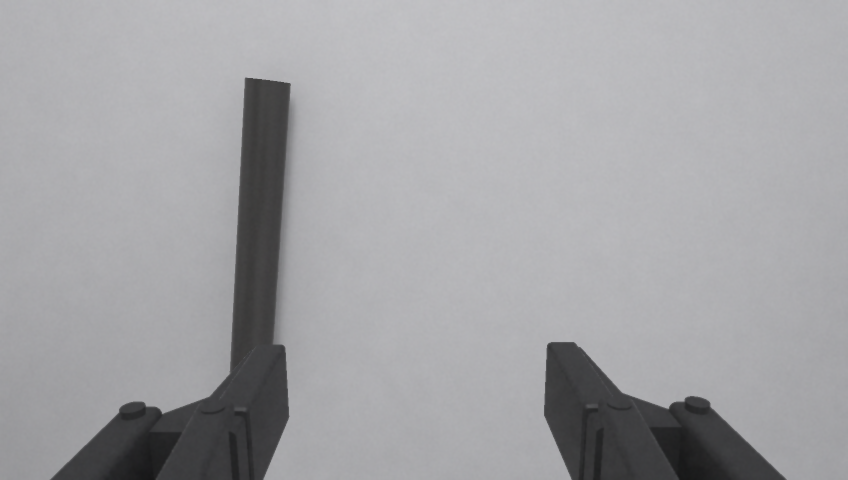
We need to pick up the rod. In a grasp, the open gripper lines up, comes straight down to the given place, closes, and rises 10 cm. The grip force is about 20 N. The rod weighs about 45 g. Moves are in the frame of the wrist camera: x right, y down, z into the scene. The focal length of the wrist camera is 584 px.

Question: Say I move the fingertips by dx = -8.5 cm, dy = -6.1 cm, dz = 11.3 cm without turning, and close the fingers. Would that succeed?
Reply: No.

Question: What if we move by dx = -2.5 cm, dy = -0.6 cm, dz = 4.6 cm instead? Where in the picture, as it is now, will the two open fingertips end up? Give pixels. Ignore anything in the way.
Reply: (246, 329) and (442, 328)

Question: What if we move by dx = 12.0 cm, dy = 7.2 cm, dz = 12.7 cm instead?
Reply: (607, 469) and (744, 467)

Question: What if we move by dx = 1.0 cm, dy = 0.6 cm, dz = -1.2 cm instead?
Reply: (318, 418) and (597, 416)
